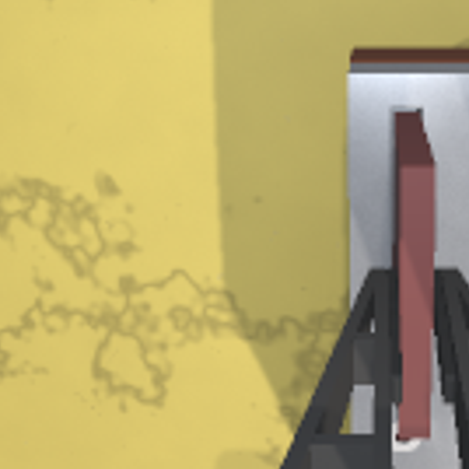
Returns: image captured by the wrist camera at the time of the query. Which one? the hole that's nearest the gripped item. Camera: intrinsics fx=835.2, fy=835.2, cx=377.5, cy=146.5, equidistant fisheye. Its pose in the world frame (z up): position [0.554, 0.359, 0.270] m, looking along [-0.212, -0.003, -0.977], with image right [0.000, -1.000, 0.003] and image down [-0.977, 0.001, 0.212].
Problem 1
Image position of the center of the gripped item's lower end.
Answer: [405, 223]
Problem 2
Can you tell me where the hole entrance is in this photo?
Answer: [406, 218]
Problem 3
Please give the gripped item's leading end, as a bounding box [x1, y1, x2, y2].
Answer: [392, 112, 419, 325]
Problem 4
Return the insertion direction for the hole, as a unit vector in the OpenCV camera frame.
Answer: [0.00, -0.21, 0.98]
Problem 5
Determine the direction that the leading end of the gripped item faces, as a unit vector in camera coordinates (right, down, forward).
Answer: [0.00, -0.21, 0.98]
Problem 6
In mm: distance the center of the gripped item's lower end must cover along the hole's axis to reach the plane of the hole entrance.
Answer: Can't tell exactly at this size: about 0 to 16 mm. A closer look would help.
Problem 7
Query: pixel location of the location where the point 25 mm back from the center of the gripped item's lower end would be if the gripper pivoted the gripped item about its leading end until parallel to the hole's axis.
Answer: [409, 256]
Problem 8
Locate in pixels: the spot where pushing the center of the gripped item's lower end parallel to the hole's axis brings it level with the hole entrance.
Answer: [405, 218]
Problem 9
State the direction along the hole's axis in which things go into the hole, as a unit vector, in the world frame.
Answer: [0.00, 0.00, -1.00]
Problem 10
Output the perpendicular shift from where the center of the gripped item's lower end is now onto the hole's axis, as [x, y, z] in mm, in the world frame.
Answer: [-0.1, -0.2, 0.0]
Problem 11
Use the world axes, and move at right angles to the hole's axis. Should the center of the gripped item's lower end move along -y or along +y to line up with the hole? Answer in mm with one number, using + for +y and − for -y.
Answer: 0
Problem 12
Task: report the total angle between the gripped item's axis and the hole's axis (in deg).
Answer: 0
